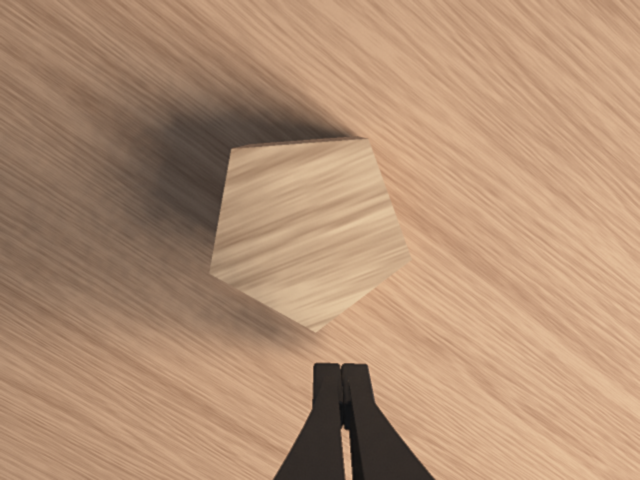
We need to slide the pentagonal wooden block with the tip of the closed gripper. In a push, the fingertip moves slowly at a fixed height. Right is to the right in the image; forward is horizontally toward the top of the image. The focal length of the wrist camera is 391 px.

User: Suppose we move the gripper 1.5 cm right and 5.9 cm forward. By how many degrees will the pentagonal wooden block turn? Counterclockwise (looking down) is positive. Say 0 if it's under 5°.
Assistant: 26

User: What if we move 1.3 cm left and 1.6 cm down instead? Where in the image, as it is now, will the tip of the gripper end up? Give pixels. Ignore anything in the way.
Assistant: [308, 353]

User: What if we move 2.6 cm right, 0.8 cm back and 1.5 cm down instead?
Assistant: [397, 370]

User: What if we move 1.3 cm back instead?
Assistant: [339, 403]

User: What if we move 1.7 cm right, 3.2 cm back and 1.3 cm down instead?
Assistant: [375, 419]
